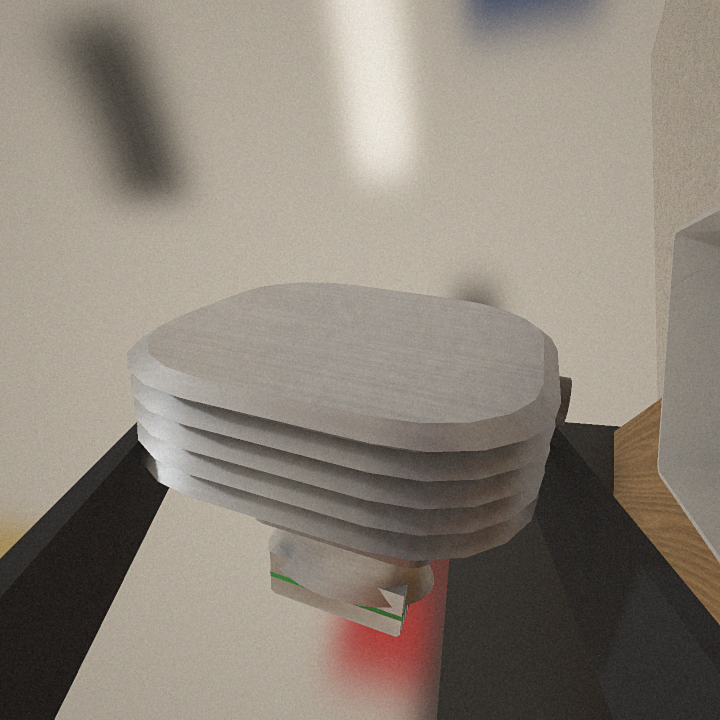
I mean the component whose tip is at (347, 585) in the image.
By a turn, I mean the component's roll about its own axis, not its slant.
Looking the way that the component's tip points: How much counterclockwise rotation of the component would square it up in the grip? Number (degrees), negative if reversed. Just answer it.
20
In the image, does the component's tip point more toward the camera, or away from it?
away
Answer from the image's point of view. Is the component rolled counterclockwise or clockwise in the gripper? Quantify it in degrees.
clockwise, 20 deg
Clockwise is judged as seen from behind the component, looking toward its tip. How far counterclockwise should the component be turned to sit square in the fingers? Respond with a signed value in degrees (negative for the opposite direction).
20
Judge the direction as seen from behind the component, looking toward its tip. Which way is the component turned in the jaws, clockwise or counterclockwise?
clockwise
